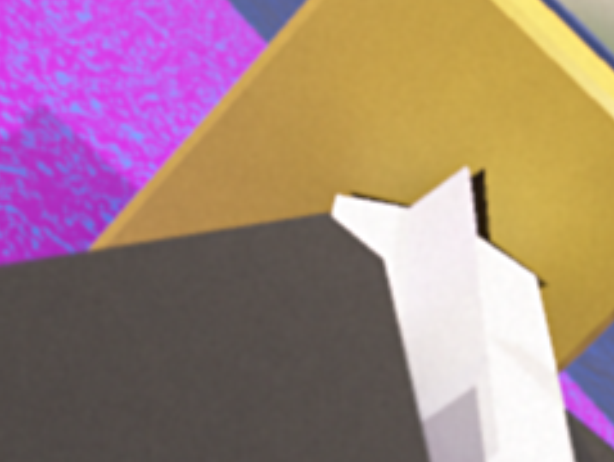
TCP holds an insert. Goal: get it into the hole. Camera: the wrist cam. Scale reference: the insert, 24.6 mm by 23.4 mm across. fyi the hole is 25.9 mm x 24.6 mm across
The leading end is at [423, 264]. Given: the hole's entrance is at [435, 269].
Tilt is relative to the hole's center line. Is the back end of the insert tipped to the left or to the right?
right

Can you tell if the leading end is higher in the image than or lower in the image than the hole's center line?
higher

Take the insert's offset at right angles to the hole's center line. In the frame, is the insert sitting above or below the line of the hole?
Above

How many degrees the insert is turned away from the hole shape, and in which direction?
2° counterclockwise

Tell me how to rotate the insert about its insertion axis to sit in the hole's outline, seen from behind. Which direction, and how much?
Clockwise, 2 degrees

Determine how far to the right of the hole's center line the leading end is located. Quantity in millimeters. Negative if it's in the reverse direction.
-1.2

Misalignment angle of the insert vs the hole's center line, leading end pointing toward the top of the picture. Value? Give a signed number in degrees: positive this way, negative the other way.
4

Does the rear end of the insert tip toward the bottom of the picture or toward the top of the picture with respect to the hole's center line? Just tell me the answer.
down
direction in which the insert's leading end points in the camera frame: [0.00, -0.36, 0.93]
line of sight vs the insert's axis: 17 degrees

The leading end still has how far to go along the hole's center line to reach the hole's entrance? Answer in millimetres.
Can't tell exactly from nearly end-on: roughly 0 to 17 mm. A look from the side would settle it.
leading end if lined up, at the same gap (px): [433, 276]
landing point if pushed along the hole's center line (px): [424, 258]
